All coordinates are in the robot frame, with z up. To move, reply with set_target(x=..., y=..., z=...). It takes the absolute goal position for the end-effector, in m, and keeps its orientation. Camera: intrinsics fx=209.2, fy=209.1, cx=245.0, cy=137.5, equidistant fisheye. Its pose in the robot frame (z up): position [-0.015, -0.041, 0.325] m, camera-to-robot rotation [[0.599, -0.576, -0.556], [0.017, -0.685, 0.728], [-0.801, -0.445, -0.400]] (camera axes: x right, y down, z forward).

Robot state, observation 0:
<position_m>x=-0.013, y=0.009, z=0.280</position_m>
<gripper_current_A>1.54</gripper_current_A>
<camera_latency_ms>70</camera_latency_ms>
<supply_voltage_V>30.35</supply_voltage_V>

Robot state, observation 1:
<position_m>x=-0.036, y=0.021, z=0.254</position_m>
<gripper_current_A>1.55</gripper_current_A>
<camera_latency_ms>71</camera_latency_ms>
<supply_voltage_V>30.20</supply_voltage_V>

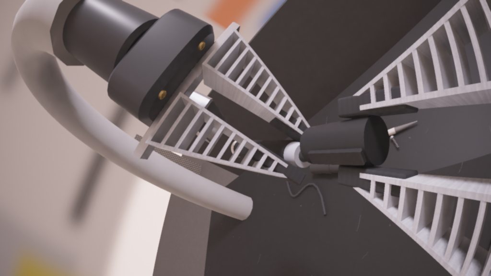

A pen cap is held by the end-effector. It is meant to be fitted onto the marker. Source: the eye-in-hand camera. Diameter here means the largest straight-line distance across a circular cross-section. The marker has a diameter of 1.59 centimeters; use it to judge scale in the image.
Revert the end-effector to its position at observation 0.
set_target(x=-0.013, y=0.009, z=0.280)
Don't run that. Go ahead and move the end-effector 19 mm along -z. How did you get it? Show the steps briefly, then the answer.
Now at x=-0.036, y=0.021, z=0.254
Move by x=0.000, y=0.000, z=-0.019
x: -0.036 + 0.000 = -0.036
y: 0.021 + 0.000 = 0.021
z: 0.254 - 0.019 = 0.235
So: set_target(x=-0.036, y=0.021, z=0.235)
